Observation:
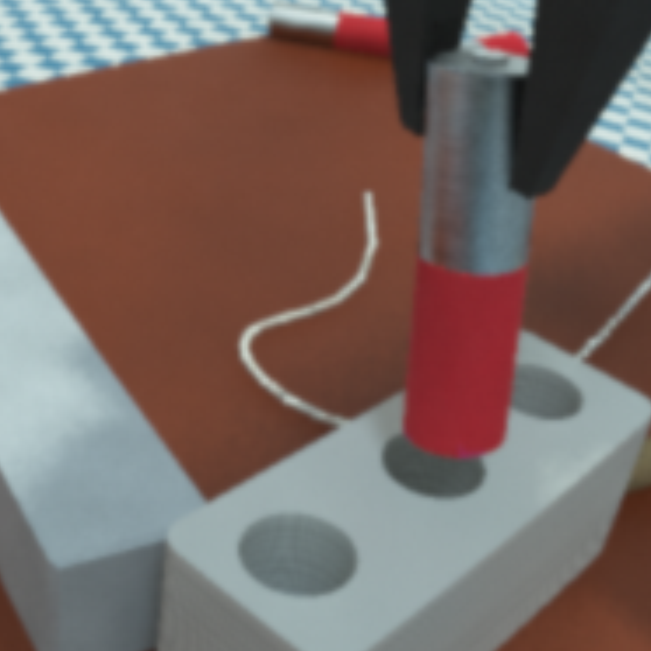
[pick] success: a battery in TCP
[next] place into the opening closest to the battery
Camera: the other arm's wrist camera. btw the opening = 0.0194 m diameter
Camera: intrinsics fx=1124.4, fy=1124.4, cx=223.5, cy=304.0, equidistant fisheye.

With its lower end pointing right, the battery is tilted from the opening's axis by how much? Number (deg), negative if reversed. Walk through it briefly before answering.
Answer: Lower end at (453, 432)
50 mm back along its center line: (481, 155)
If it were straight, that would be at (518, 171)
The difference has a component of 40.0 px left
At about 6.43 px/mm, that's 40.0 / 6.43 = 6.2 mm
Its back end leans asin(6.2 / 50) = 7° that way, so its lower end points right
Answer: 7
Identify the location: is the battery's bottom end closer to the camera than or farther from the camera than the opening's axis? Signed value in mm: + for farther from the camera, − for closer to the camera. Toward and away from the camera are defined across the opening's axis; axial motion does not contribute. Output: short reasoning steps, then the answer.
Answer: Lower end at (453, 432), opening at (433, 463)
Gap along the axis ≈ 9.2 mm
Pushed straight in, it lands at (443, 472)
Its miss has a component of 6.3 px closer to the camera
Scale that way ≈ 3.39 px/mm
Offset = 6.3 / 3.39 = 1.9 mm
Answer: -1.9
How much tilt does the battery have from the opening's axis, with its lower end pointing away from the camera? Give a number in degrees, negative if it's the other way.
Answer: -6
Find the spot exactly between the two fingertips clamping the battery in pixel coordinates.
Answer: (472, 160)
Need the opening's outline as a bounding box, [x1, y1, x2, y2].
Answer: [381, 430, 485, 498]
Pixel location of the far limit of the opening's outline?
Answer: (441, 433)
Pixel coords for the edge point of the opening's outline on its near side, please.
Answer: (424, 496)
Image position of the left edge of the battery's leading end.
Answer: (402, 424)
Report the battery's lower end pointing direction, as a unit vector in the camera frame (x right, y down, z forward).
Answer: [0.00, 0.91, 0.41]
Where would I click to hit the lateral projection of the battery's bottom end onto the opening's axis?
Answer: (444, 423)
